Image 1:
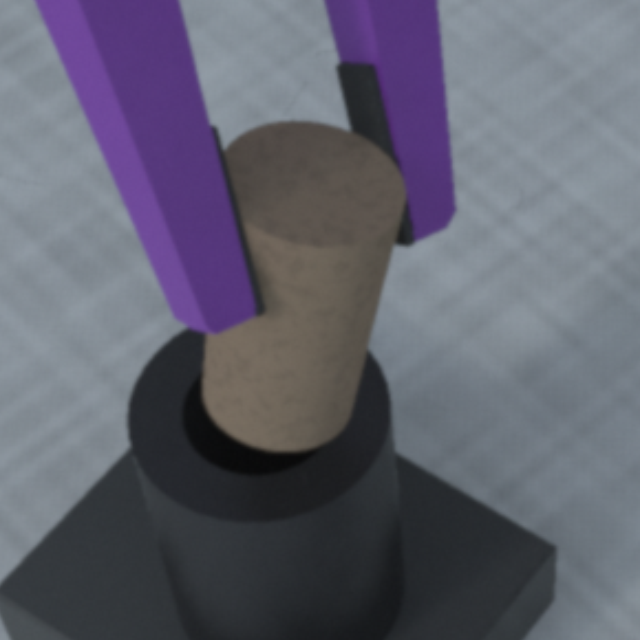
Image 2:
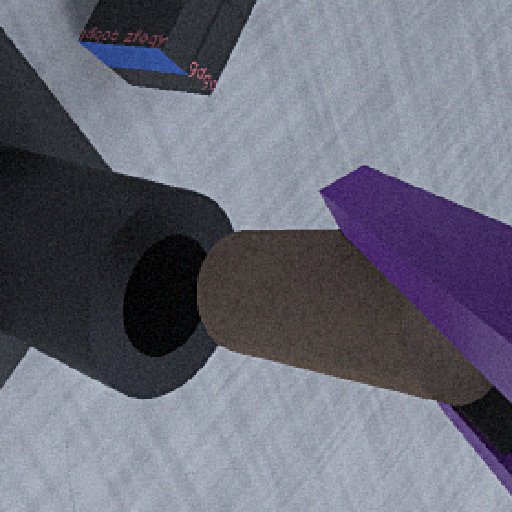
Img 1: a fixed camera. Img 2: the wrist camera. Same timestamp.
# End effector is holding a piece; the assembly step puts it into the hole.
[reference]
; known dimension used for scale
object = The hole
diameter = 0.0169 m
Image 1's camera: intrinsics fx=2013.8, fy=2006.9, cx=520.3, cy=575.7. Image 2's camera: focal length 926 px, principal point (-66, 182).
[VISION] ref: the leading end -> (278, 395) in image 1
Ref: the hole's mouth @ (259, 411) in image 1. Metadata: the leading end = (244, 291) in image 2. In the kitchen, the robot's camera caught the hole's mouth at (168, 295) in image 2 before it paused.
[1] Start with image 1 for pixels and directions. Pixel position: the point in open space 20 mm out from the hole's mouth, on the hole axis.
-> (239, 297)

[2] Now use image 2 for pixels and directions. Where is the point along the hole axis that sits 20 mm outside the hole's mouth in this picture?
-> (299, 344)

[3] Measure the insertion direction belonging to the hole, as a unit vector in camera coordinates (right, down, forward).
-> [-0.55, -0.18, 0.82]

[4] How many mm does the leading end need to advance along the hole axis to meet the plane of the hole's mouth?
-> 8.5 mm

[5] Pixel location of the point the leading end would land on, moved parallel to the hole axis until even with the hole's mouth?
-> (192, 274)

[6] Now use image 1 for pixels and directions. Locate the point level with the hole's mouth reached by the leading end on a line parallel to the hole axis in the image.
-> (285, 441)

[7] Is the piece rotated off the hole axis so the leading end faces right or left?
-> Left

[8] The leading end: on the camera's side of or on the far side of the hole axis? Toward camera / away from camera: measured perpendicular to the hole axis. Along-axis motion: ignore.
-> Camera's side

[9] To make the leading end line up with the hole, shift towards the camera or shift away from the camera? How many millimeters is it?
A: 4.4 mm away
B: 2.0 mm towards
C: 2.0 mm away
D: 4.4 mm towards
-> A

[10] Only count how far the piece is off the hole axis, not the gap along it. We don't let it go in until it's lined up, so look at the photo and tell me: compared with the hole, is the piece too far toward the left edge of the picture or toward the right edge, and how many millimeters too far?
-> Toward the right edge, 2.2 mm

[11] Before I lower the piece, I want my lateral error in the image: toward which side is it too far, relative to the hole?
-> The right.

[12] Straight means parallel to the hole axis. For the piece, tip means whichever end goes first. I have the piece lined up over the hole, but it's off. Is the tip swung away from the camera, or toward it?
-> Toward the camera.

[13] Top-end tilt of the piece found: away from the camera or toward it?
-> The top end is tilted 6° away from the camera.
